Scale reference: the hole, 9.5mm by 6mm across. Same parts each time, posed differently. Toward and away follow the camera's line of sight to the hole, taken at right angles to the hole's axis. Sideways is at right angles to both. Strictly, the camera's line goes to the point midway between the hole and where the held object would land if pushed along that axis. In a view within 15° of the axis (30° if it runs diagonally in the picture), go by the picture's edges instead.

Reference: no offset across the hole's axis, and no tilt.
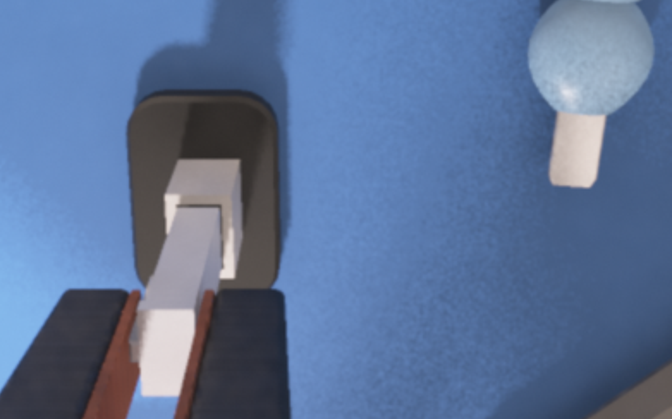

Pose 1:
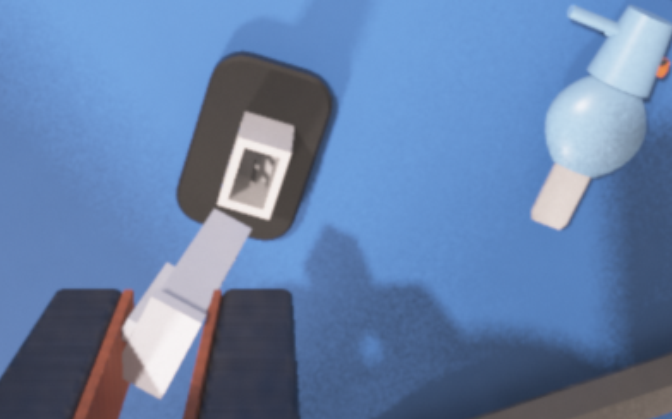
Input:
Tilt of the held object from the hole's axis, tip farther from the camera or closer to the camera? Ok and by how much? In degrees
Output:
farther, 1.4 degrees

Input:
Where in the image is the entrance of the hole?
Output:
(253, 179)

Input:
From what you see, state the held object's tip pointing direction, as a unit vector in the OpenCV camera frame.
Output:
[0.14, -0.23, 0.96]

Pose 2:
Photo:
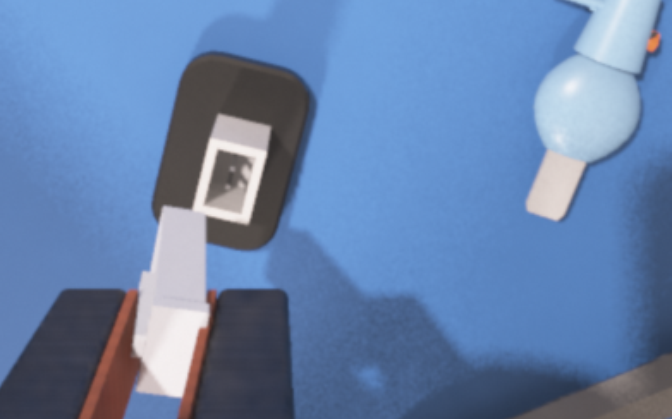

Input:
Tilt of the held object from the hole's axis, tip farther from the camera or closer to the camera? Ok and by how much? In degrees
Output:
closer, 0.1 degrees

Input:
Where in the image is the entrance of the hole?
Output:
(229, 181)

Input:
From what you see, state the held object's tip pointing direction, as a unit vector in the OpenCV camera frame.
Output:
[-0.12, -0.28, 0.95]

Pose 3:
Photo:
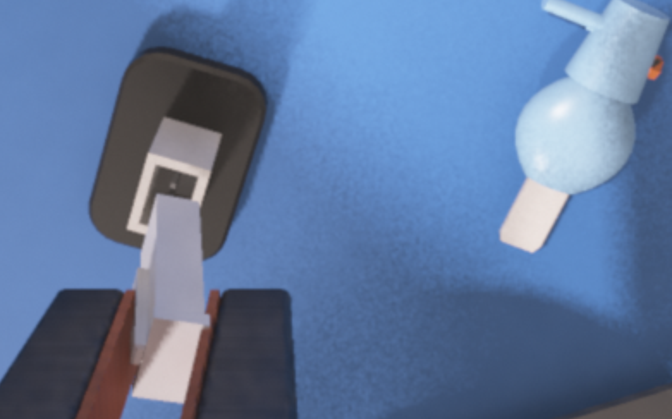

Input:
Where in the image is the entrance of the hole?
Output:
(168, 200)

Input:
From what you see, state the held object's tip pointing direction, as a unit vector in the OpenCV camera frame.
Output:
[-0.15, -0.39, 0.91]
